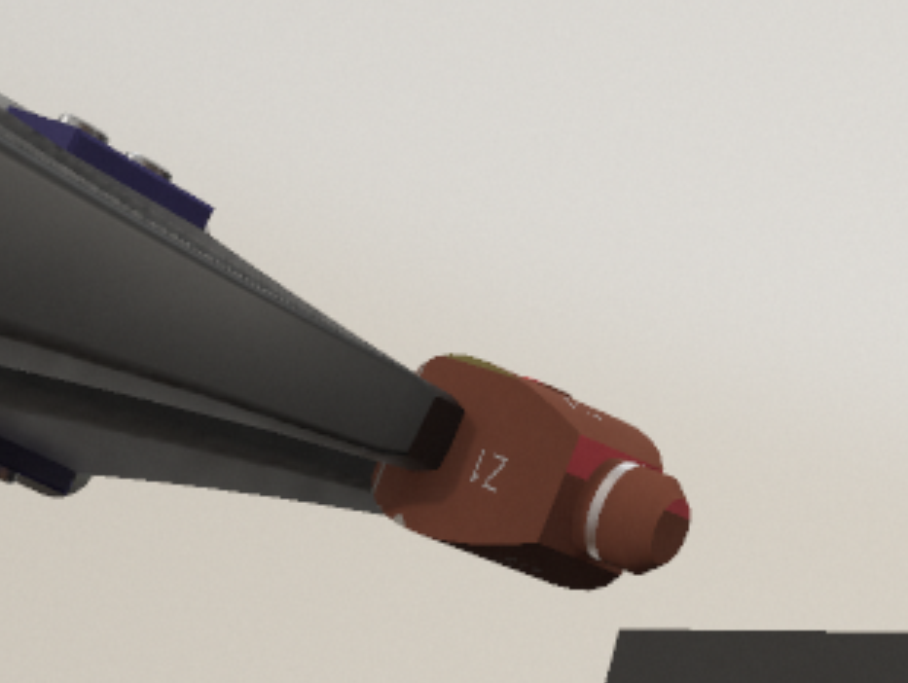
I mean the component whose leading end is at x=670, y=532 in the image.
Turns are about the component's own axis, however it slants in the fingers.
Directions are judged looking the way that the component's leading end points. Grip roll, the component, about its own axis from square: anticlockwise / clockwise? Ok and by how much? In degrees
6° clockwise
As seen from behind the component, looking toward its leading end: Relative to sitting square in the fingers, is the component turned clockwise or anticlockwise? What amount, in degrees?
6° clockwise
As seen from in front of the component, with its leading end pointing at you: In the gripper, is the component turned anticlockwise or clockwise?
Anticlockwise
